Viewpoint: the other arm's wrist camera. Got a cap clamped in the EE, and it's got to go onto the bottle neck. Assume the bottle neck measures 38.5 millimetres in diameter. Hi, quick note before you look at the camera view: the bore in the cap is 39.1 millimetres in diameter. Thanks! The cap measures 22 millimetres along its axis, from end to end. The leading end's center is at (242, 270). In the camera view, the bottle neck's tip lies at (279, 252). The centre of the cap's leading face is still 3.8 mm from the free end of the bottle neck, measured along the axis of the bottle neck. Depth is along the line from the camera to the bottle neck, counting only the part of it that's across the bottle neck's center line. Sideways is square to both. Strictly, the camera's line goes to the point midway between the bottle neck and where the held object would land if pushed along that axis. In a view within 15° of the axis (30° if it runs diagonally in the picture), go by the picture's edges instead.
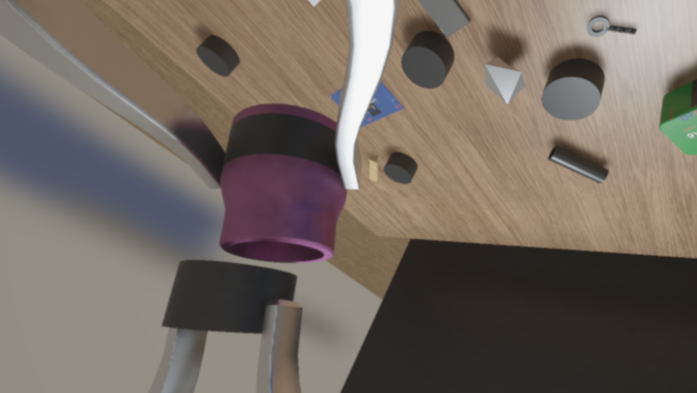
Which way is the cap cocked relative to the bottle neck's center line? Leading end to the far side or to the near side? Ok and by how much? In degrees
3 deg to the near side
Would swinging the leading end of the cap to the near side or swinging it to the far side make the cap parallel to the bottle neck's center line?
Far side
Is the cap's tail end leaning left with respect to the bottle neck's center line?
Yes
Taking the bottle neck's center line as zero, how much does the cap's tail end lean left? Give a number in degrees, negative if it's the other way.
3
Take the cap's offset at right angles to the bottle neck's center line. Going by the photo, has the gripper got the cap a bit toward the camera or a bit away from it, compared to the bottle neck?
A bit away from the camera, 19.7 mm.
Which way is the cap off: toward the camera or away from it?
Away from the camera, 19.7 mm.
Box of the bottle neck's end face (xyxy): [221, 238, 331, 263]
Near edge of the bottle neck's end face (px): (283, 240)
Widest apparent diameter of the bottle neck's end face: 110 px
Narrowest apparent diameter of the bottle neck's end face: 23 px
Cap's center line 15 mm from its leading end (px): (233, 310)
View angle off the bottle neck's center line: 77 deg
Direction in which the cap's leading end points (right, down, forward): [0.07, -0.95, 0.31]
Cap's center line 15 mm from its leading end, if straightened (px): (235, 310)
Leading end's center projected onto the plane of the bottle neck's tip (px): (243, 260)
